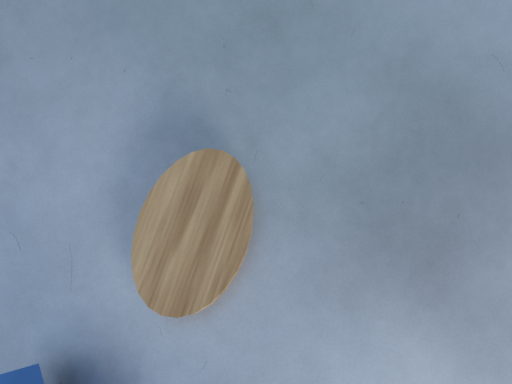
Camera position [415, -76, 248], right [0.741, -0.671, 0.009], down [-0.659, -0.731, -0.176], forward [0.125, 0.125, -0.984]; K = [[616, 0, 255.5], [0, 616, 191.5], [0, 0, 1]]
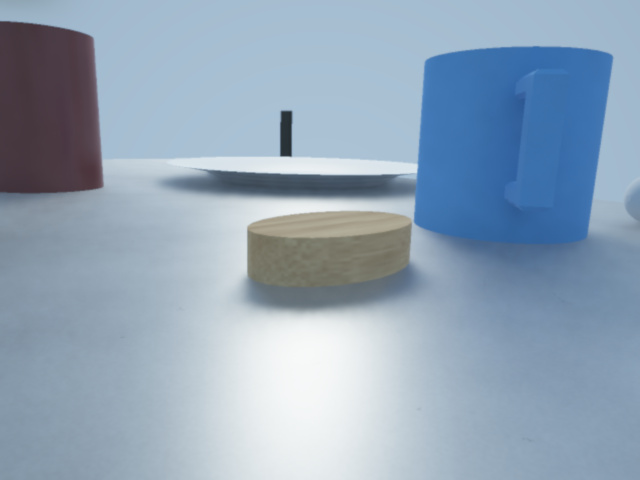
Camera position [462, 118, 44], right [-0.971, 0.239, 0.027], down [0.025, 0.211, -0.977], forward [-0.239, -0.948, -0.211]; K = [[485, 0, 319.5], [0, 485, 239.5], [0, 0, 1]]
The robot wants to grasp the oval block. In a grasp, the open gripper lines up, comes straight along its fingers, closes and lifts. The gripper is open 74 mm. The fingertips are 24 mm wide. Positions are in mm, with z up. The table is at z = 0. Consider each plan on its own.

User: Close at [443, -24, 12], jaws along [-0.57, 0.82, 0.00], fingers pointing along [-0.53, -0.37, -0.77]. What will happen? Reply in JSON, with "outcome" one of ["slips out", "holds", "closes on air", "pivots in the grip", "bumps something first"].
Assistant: {"outcome": "slips out"}

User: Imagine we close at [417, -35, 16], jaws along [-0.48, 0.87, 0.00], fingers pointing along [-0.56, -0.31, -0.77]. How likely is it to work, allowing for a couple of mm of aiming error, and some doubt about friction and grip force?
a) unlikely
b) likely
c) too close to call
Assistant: b

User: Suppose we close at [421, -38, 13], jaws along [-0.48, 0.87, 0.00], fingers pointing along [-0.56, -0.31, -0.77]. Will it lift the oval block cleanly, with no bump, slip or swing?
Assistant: Yes.

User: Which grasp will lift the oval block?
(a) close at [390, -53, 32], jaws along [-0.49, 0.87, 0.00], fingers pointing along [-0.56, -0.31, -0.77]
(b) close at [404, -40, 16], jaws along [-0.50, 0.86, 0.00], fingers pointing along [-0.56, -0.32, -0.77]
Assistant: (b)

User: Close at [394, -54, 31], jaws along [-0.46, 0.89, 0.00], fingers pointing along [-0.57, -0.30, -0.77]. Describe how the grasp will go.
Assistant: The fingers miss it, and close on air.

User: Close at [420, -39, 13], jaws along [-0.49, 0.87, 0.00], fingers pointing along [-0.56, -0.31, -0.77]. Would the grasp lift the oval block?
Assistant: Yes
